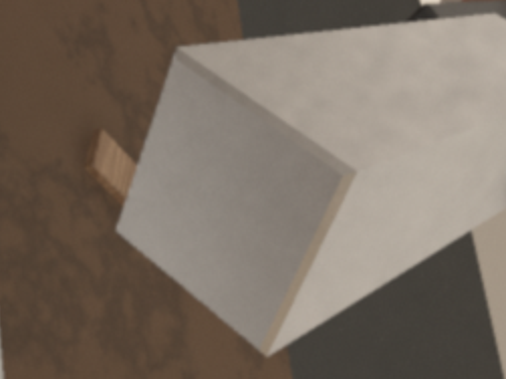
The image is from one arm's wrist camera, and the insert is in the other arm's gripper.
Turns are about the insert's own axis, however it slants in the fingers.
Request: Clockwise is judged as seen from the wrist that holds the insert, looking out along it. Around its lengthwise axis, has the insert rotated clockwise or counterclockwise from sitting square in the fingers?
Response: clockwise
